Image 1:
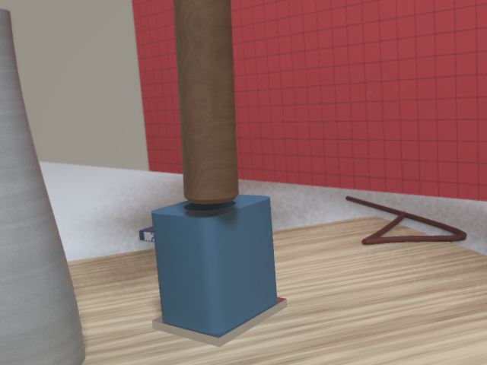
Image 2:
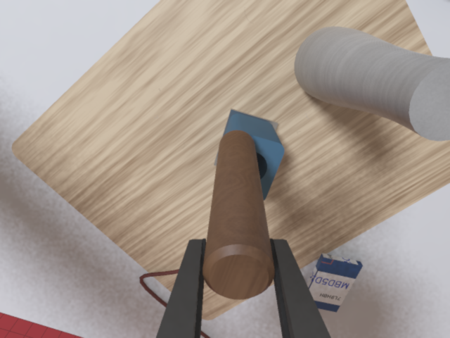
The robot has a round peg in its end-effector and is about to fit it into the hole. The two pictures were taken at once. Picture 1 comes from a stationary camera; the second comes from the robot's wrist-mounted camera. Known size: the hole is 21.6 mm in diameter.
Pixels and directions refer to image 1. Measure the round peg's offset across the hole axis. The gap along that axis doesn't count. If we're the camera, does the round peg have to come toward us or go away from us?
away from us
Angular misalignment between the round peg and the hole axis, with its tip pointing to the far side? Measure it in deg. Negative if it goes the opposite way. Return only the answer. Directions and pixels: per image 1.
-0.4
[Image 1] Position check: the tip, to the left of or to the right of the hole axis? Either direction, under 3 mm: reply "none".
none
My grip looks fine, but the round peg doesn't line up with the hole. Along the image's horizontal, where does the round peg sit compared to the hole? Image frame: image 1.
To the right of it.
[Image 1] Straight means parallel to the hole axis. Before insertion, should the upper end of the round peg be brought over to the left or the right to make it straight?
left
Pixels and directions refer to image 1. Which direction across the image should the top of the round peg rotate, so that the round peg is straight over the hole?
Left
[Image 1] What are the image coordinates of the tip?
(211, 199)
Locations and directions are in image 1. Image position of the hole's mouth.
(209, 204)
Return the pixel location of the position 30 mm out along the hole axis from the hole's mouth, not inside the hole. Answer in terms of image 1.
(203, 132)
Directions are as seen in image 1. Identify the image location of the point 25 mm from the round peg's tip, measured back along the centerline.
(208, 134)
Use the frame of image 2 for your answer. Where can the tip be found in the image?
(236, 146)
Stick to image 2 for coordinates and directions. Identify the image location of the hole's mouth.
(250, 167)
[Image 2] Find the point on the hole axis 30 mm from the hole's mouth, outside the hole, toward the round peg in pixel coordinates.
(254, 189)
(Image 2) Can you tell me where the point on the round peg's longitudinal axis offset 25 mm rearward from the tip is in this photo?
(237, 163)
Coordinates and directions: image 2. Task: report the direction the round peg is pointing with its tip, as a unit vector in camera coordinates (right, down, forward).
[0.03, -0.43, 0.90]
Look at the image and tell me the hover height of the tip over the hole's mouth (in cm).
0.55 cm
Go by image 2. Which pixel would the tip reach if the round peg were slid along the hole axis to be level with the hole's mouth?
(236, 142)
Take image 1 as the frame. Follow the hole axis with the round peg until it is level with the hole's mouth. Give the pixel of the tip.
(212, 213)
